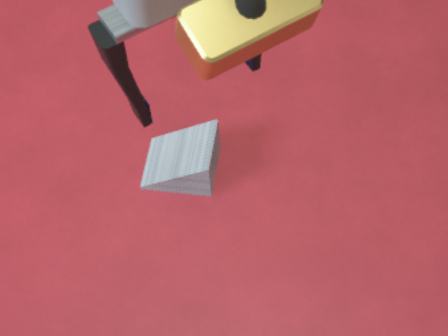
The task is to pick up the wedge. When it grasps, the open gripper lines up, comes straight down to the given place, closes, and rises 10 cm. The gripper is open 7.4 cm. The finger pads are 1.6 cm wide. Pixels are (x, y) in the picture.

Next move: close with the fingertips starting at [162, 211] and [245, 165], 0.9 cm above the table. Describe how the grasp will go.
It slips out as the fingers close.
